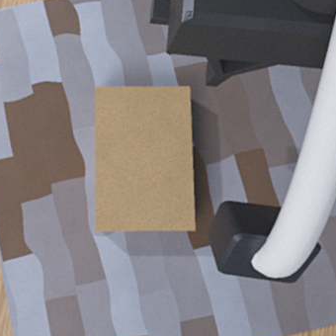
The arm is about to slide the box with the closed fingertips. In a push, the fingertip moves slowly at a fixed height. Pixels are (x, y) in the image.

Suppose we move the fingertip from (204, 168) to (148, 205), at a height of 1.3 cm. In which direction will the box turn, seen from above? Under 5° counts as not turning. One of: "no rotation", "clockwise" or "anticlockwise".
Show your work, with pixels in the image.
In the image, it goes mostly left.
The center of mass is at (142, 157).
The push's line passes below the center of mass.
Pushing left, below the center of mass, turns it clockwise.
Answer: clockwise
